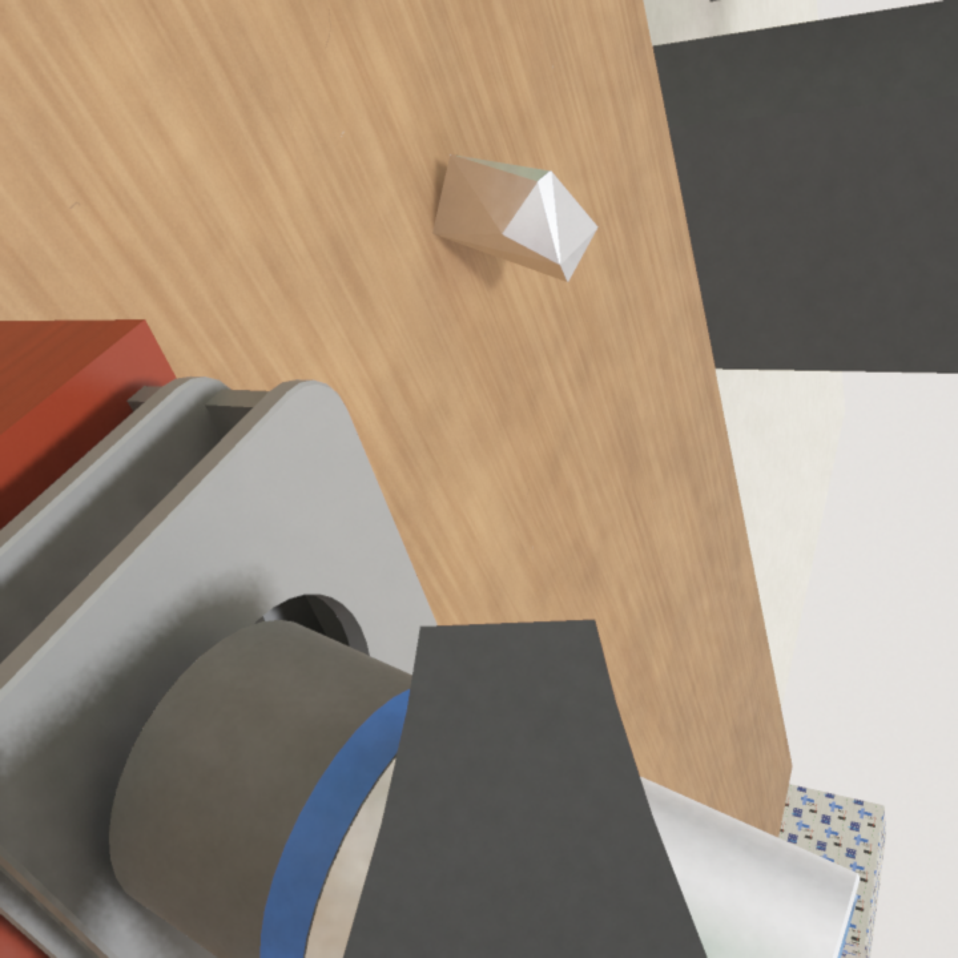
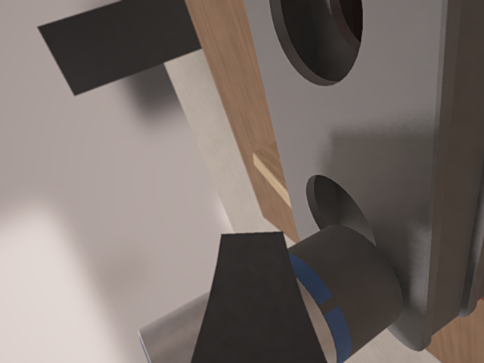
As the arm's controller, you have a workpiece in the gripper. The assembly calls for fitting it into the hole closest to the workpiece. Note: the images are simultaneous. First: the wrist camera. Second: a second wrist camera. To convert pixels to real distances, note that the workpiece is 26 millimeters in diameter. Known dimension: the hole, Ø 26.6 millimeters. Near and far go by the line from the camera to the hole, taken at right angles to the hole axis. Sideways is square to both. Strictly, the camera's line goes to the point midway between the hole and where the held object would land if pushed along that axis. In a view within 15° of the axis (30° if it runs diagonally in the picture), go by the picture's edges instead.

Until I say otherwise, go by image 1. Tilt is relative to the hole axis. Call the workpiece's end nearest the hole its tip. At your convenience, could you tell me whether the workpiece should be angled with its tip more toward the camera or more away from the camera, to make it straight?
Away

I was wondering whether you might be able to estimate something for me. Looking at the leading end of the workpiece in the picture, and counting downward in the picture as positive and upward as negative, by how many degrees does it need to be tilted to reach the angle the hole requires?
+10°

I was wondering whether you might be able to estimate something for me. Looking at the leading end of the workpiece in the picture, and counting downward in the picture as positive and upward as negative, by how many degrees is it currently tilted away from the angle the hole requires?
-10°

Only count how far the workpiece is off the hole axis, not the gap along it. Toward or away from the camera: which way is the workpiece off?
Toward the camera

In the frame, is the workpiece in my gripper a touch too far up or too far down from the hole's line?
down

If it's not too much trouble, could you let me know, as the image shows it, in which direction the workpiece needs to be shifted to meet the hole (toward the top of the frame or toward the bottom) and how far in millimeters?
Toward the top of the frame, 4.6 mm
